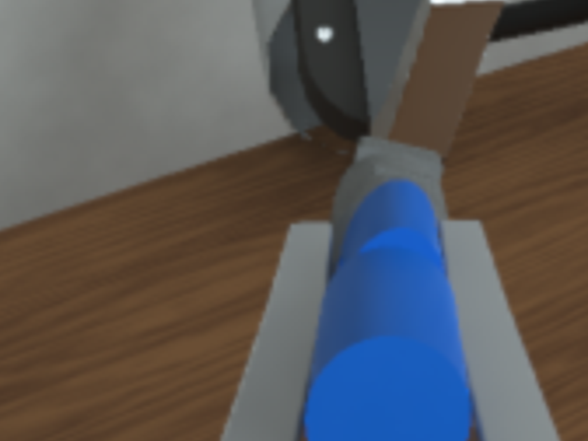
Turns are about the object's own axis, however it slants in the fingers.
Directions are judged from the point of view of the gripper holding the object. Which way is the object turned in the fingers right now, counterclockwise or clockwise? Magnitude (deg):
14° clockwise
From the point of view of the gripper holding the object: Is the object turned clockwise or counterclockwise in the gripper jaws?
clockwise
